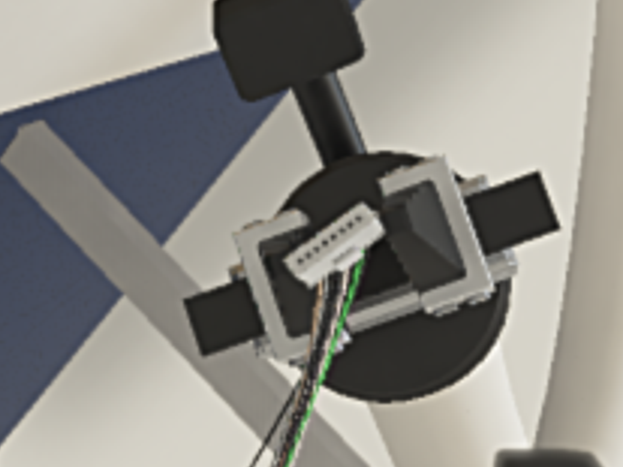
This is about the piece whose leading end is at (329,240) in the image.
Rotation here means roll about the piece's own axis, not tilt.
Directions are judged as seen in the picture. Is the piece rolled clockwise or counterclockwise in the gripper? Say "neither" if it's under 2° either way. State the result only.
counterclockwise
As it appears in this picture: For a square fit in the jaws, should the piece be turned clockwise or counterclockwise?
clockwise
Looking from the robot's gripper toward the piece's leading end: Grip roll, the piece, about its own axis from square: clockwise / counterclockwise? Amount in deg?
16° clockwise
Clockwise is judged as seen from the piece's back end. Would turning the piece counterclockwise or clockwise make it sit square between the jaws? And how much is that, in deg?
16° counterclockwise
